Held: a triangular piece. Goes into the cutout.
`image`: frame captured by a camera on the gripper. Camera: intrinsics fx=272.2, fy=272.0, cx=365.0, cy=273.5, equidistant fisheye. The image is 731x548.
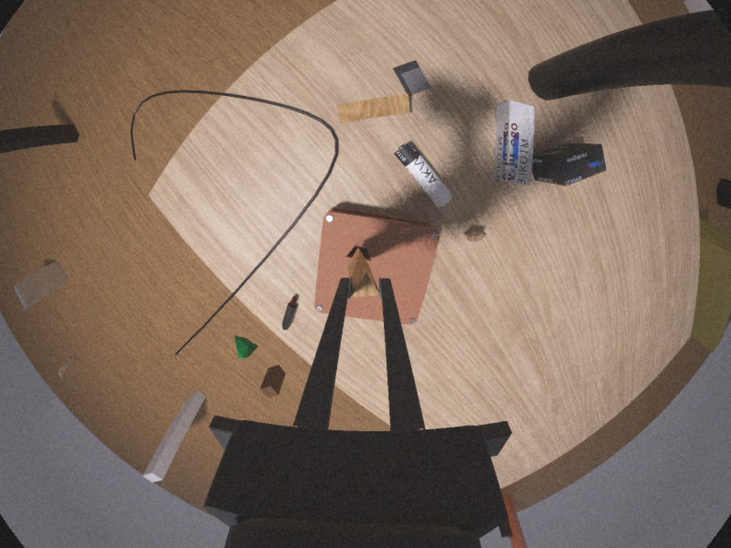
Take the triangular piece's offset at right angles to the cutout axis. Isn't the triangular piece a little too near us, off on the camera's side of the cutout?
No
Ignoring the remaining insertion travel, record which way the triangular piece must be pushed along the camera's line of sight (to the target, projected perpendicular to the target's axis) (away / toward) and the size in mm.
Toward, 2.6 mm
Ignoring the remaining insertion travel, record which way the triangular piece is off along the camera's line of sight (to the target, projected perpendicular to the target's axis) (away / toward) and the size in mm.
Away, 2.6 mm
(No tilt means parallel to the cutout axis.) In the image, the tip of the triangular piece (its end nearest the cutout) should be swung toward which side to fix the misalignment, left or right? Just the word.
right
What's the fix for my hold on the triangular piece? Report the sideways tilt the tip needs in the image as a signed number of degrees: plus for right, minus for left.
5.6°
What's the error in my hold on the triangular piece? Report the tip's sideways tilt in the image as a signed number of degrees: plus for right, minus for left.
-5.6°
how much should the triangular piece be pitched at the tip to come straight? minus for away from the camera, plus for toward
+3.2°
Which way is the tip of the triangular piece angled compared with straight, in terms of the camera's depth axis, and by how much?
Away from the camera, 3.2°
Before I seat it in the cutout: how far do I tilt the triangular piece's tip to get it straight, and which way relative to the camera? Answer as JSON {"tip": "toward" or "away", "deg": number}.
{"tip": "toward", "deg": 3.2}
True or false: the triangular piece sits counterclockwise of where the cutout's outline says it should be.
True.
